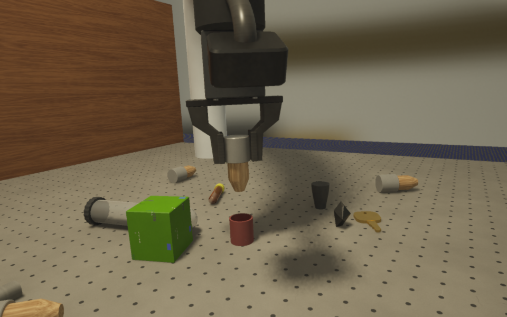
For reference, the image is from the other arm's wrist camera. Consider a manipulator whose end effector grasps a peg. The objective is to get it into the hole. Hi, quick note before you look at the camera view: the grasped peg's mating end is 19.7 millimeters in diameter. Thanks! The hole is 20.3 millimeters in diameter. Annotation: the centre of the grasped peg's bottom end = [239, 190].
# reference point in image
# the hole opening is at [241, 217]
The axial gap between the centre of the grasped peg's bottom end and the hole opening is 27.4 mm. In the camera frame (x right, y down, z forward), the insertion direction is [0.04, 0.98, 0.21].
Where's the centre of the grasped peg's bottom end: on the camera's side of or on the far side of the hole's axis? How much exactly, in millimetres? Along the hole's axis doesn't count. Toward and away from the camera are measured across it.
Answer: Can't tell exactly from this view: probably between 2.0 mm to the camera's side and 10.0 mm to the far side. I'd look again from closer, or from another side.
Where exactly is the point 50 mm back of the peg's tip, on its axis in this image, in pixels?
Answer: [236, 138]
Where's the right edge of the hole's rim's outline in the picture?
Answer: [251, 216]
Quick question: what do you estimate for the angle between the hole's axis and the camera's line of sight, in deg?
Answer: 68°
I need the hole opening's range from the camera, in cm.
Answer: 32.4 cm
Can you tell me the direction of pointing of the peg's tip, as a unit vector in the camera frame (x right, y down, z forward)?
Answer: [0.05, 0.98, 0.21]
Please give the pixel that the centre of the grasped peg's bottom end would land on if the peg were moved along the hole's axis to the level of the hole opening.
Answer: [241, 217]
